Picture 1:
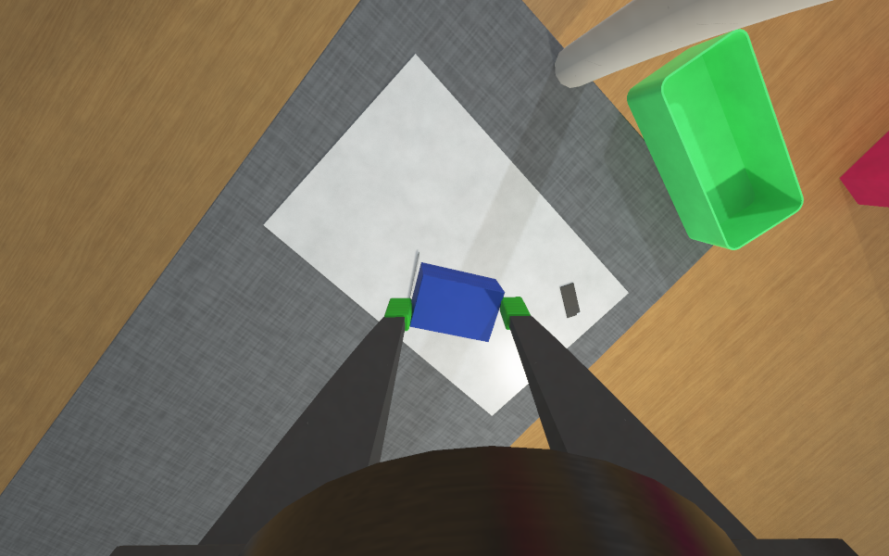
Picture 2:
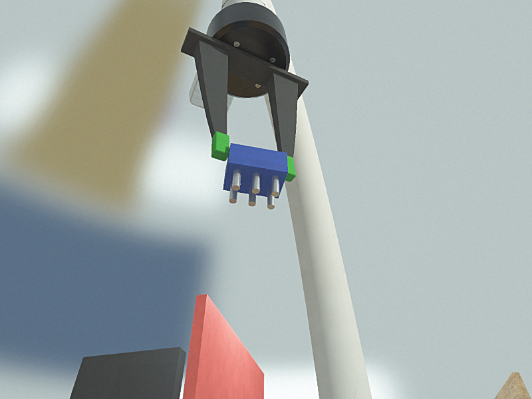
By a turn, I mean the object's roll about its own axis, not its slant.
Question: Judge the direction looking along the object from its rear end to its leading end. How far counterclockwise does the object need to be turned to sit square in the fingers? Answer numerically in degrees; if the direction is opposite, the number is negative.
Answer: +16
